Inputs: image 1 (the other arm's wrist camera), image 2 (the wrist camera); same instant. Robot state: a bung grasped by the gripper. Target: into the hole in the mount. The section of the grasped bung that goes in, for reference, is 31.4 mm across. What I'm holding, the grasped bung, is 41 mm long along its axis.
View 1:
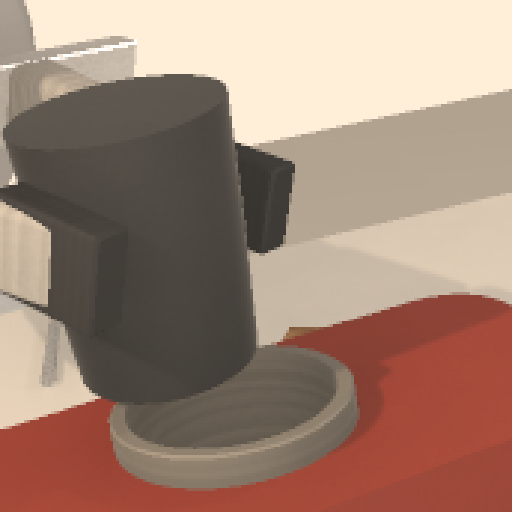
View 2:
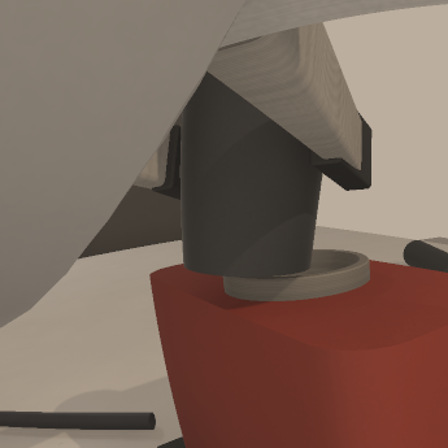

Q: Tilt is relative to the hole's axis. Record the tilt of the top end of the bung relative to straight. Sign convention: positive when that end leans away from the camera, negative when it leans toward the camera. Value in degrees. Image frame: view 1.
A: -7°

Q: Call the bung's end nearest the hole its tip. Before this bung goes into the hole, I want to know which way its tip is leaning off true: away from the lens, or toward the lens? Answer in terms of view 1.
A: Away from the lens

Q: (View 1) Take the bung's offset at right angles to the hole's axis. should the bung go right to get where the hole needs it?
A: yes

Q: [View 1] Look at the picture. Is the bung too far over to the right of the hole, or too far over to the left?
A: left

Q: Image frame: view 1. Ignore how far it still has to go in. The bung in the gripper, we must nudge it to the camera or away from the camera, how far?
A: To the camera, 14.0 mm.
